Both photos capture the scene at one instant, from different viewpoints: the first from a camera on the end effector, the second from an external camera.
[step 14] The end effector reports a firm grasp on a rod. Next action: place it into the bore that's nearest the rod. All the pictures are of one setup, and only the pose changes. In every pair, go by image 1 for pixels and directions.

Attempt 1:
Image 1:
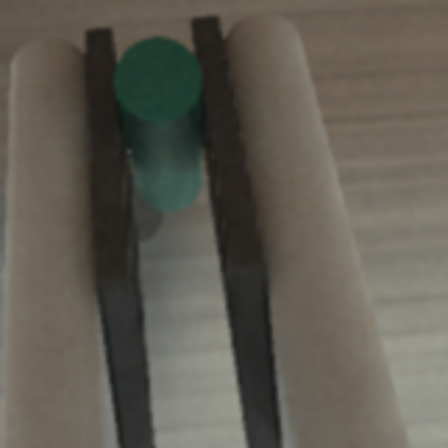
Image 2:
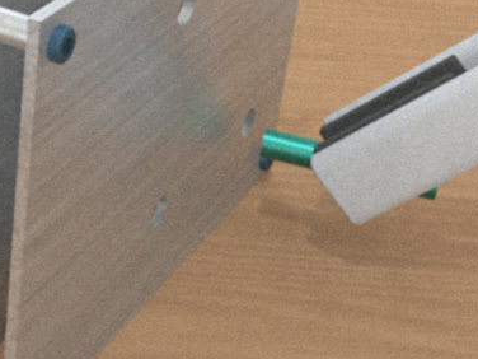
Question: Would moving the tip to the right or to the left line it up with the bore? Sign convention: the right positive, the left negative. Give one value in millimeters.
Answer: -2.7
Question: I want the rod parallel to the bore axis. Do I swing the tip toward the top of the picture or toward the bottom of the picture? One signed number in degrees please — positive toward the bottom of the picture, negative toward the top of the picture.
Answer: 0
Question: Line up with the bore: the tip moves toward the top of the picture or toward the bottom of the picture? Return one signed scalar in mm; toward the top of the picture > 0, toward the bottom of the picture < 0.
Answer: -2.0
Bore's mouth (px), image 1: x=132, y=207
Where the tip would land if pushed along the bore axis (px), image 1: x=159, y=186

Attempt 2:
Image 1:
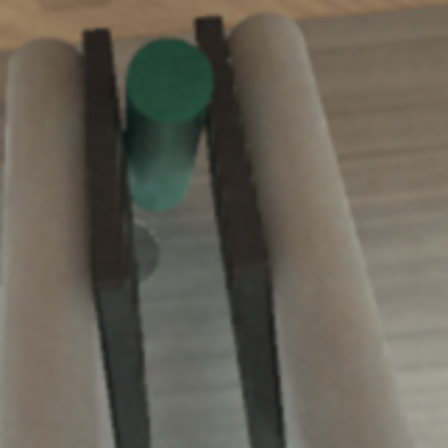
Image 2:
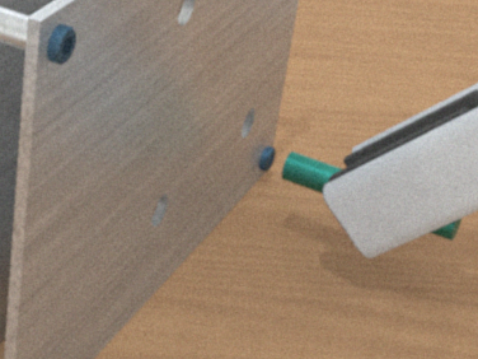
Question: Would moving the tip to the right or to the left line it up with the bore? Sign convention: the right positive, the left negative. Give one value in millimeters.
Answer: -3.2
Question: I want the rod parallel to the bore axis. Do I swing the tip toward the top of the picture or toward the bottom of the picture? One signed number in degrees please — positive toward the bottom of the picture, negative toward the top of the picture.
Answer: 0
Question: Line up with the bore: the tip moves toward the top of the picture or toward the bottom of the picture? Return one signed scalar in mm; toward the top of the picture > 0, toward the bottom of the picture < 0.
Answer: -5.1
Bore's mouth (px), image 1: x=125, y=251
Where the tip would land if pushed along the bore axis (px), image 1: x=156, y=199

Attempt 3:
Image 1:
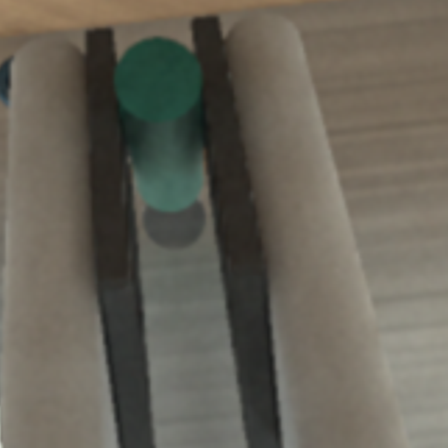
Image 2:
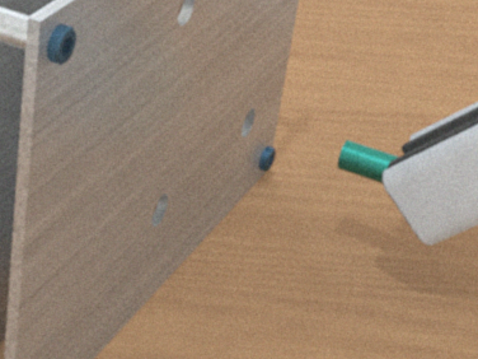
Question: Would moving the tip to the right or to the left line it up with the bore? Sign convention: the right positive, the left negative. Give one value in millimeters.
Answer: 0.0
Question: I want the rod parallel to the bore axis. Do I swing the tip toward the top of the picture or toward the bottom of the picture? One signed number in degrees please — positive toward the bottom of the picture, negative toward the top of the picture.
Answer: 0
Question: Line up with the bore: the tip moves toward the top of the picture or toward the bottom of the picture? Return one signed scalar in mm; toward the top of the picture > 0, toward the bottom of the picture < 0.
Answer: 0.0
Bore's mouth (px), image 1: x=174, y=217
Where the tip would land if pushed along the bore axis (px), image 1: x=174, y=217
